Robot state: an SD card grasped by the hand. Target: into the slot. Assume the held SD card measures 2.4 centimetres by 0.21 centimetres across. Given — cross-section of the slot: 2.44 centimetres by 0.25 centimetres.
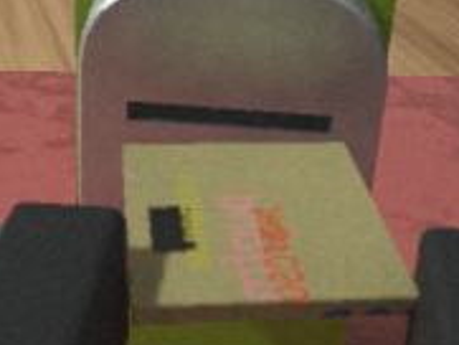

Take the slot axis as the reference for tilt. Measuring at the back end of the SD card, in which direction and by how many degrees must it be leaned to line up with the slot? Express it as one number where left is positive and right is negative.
+7°
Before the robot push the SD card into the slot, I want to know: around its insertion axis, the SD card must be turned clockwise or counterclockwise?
Clockwise
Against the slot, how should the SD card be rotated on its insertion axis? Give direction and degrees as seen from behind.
Clockwise 2°
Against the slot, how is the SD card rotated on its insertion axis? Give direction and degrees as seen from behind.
Anticlockwise 2°
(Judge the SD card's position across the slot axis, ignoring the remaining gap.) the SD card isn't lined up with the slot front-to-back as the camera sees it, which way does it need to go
back, away from the camera
